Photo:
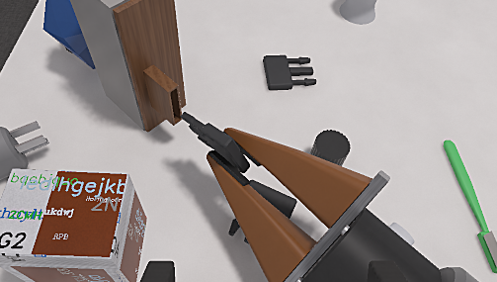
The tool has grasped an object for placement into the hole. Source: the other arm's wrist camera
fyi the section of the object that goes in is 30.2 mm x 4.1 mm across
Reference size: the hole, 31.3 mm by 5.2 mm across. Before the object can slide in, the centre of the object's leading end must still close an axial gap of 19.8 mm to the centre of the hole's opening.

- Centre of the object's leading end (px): (192, 126)
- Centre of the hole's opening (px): (175, 106)
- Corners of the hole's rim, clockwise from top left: (170, 92), (176, 87), (181, 119), (175, 123)
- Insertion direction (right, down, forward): [-0.72, -0.60, 0.34]
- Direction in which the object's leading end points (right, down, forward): [-0.72, -0.46, 0.52]
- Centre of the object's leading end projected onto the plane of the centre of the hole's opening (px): (170, 107)

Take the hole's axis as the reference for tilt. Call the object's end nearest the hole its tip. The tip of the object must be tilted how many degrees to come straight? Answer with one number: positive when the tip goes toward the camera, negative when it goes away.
+12°

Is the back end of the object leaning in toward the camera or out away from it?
toward

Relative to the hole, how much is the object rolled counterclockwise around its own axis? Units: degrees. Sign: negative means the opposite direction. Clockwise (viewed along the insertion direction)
16

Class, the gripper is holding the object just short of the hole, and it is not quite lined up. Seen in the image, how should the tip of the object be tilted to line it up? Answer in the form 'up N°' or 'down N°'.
up 5°

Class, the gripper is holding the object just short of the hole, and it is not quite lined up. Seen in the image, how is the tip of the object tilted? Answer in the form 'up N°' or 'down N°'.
down 5°

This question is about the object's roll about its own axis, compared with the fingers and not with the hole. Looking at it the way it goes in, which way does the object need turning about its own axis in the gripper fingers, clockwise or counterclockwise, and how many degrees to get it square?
27° counterclockwise
